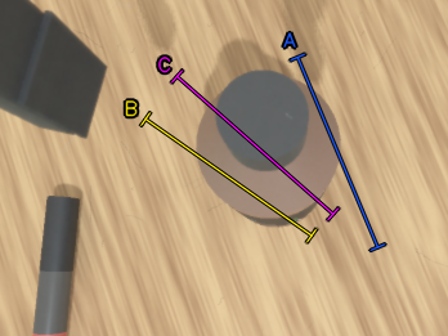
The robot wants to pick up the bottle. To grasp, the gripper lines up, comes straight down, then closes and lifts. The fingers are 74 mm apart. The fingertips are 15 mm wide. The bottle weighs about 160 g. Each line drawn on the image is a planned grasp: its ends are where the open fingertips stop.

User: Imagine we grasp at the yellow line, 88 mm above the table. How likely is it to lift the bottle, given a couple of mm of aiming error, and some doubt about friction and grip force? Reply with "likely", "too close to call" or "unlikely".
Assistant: unlikely
